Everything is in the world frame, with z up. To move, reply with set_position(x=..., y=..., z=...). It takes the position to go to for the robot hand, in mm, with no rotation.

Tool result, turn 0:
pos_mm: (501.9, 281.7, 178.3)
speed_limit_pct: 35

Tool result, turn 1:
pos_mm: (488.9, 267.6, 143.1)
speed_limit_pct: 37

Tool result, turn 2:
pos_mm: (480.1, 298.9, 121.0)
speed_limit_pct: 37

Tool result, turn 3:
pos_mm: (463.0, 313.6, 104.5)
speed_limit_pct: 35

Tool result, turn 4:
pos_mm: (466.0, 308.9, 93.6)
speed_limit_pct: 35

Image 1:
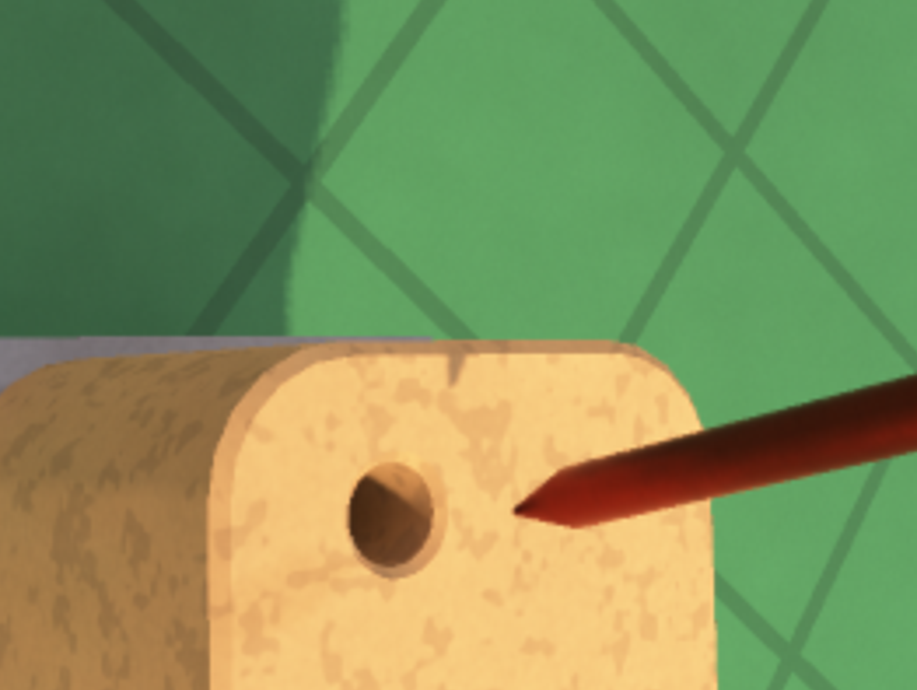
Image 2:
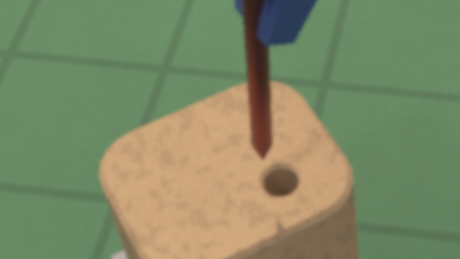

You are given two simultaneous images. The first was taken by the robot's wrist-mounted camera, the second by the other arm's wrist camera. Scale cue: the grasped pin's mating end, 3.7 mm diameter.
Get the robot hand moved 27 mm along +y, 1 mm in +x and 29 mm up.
set_position(x=467.0, y=335.9, z=122.6)
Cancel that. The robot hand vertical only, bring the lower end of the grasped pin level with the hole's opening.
set_position(x=466.0, y=308.9, z=85.2)
